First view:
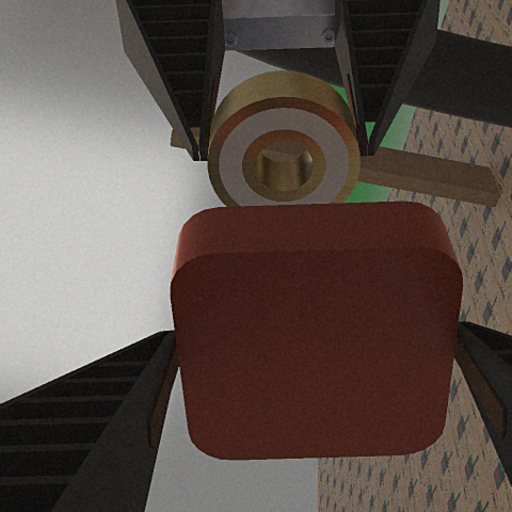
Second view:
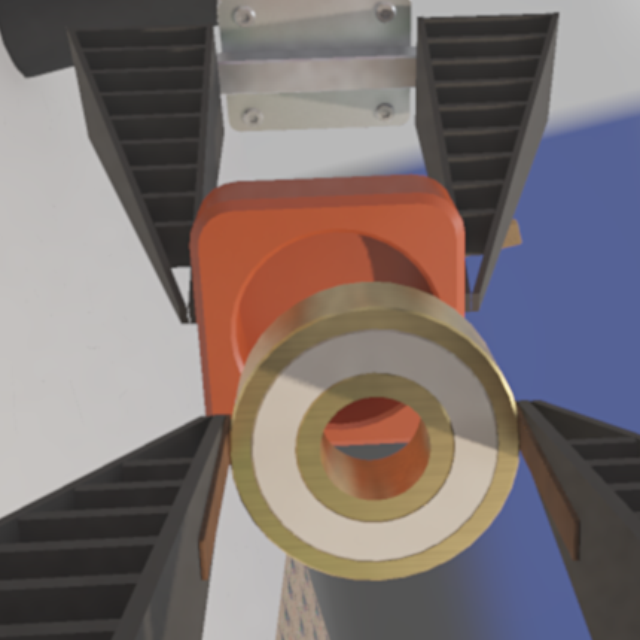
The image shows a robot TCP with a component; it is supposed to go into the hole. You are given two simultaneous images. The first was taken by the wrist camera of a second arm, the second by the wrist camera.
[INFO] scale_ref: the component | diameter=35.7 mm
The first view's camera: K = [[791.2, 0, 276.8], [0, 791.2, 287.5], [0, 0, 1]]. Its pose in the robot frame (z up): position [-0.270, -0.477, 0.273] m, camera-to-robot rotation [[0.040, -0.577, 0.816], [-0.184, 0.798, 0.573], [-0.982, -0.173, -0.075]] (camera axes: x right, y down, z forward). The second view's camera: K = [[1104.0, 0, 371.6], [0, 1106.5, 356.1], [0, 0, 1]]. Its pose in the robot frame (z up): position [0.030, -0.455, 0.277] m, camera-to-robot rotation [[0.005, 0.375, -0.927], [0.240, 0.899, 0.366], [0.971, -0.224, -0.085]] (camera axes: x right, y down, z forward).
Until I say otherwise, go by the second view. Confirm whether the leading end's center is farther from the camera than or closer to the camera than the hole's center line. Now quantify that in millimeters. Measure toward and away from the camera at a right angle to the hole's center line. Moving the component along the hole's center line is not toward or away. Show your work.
The second view: leading end at (370, 412), hole at (338, 333)
The first view: leading end at (283, 166), hole at (305, 311)
Let g be the gap along the axis, d the offset away from the second view's camera, and s the offset to the right in the second view
s ≈ 3.5 mm
In the second view it looks 10.9 mm out along the axis: 0.35 g + 0.94 d - 0.02 s = 10.9
In the first view it looks 34.0 mm out along the axis: 0.61 g - 0.79 d + 0.09 s = 34.0
Solving: g = 47.5 mm, d = -6.0 mm
Final answer: 6.0 mm closer

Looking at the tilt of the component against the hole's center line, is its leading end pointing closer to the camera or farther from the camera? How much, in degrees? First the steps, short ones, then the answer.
If it were straight, the component would be seen about 25° from end-on
It's seen about 20° from end-on
Its tail end leans 25 - 20 = 5° closer to the camera, so its leading end points farther from the camera
Final answer: 5° farther

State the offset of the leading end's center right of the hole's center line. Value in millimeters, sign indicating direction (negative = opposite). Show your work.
Leading end at (370, 412), hole at (338, 333)
Gap along the axis ≈ 47.7 mm
Pushed straight in, it lands at (355, 298)
Its miss has a component of 20.1 px right
Scale that way ≈ 5.74 px/mm
Offset = 20.1 / 5.74 = 3.5 mm
Final answer: 3.5
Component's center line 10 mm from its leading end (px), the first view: (283, 144)
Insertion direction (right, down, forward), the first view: [0.01, 0.58, -0.81]
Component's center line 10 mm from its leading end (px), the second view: (374, 439)
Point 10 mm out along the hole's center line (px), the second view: (340, 353)
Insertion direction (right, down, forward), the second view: [-0.06, -0.37, 0.93]
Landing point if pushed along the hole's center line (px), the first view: (288, 284)

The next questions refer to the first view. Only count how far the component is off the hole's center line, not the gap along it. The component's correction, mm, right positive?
2.9 mm

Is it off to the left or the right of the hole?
left

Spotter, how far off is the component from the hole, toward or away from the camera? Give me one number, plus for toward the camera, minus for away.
+6.4 mm

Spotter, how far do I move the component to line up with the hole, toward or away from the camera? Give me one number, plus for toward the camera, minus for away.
-6.4 mm
